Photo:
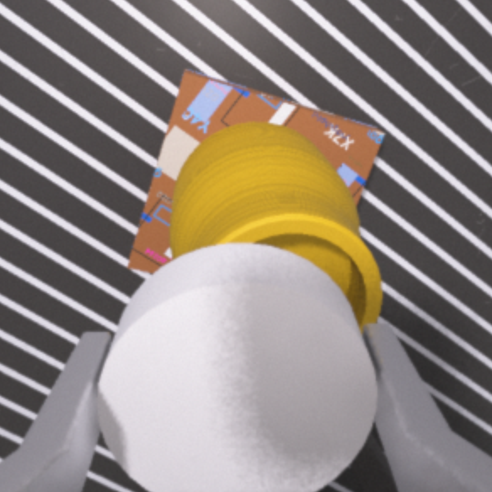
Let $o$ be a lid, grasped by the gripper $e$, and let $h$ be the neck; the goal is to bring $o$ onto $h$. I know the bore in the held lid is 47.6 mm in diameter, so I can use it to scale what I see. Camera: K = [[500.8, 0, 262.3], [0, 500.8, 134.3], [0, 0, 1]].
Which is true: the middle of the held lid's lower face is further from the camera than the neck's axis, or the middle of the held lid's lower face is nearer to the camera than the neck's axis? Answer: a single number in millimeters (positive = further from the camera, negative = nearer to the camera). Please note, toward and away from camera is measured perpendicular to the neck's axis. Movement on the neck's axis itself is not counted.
1.9
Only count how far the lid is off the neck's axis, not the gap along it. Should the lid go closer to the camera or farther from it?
Closer
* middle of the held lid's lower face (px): (238, 352)
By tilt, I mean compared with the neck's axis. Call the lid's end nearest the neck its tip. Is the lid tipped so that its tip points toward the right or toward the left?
Its tip points toward the right.
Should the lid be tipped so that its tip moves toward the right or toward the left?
Its tip should move toward the left.
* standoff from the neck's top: 8.4 mm
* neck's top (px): (287, 308)
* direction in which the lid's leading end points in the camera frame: [-0.05, -0.26, 0.96]
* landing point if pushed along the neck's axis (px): (235, 327)
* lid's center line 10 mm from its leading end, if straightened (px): (242, 387)
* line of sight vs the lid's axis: 39°
